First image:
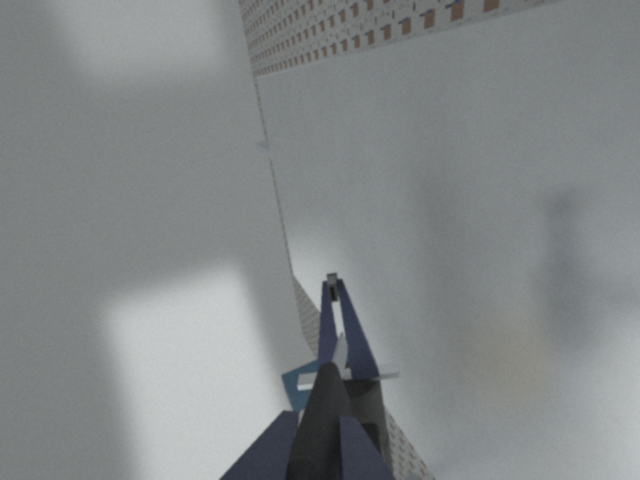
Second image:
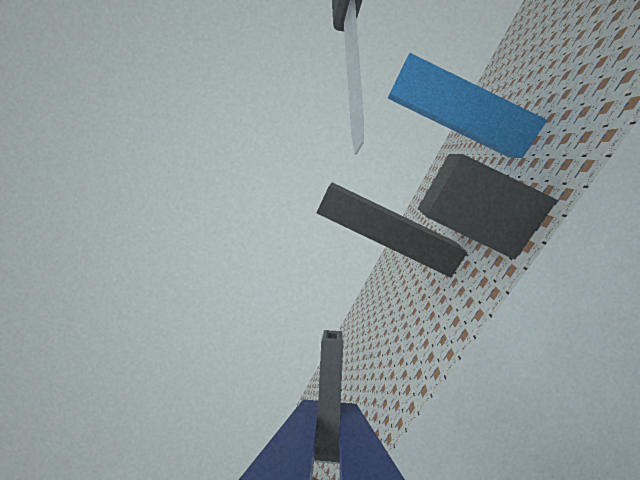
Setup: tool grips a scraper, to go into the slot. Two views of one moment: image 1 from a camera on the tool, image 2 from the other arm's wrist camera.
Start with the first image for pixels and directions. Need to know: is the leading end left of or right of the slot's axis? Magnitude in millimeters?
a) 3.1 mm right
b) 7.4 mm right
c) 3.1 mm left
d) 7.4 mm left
b
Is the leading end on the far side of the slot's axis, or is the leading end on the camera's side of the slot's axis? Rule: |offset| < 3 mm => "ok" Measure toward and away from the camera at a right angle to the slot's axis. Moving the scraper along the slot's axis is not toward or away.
far side
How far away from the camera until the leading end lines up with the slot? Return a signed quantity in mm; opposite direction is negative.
-10.6
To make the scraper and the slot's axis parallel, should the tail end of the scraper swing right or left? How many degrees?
right, 6.2 degrees
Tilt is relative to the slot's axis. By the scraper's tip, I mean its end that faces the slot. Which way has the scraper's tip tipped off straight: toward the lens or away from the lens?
Away from the lens, by 3.5°.
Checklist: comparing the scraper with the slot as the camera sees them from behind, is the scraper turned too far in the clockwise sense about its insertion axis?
No
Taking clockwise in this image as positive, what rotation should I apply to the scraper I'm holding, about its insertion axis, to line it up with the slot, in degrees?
+12.2°
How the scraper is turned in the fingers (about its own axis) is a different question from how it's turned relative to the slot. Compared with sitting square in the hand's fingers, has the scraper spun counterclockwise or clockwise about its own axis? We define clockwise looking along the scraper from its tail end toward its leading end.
counterclockwise
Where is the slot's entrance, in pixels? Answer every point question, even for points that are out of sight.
[332, 293]
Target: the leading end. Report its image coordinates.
[344, 338]
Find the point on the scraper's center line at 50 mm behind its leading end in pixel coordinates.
[336, 376]
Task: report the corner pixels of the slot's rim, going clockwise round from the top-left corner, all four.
[329, 286], [333, 286], [335, 299], [331, 300]
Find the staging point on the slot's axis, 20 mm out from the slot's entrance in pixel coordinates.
[332, 300]
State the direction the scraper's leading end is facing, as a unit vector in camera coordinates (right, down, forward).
[0.16, -0.05, 0.99]
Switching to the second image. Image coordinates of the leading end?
[358, 148]
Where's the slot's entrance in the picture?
[332, 334]
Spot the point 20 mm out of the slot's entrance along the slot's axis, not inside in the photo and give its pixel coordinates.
[335, 279]
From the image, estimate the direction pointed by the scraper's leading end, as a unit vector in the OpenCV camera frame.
[0.04, 0.98, -0.18]
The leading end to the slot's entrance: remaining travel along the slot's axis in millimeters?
65.8 mm
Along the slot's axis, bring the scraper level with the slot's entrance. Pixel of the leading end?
[350, 342]
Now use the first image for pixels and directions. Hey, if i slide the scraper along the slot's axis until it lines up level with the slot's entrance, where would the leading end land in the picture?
[341, 305]
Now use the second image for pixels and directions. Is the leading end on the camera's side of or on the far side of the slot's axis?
camera's side
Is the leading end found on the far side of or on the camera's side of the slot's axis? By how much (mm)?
camera's side, 11.3 mm
